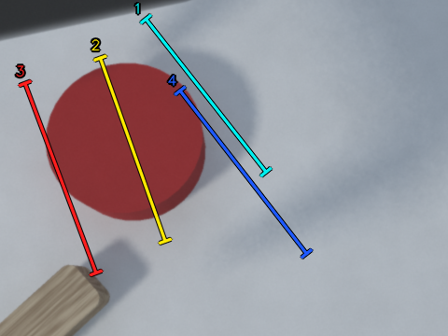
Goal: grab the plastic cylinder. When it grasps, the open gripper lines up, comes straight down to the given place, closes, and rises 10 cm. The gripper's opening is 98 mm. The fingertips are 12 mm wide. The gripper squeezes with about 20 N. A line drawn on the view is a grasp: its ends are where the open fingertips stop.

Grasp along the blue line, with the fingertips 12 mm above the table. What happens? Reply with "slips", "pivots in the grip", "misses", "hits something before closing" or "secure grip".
hits something before closing
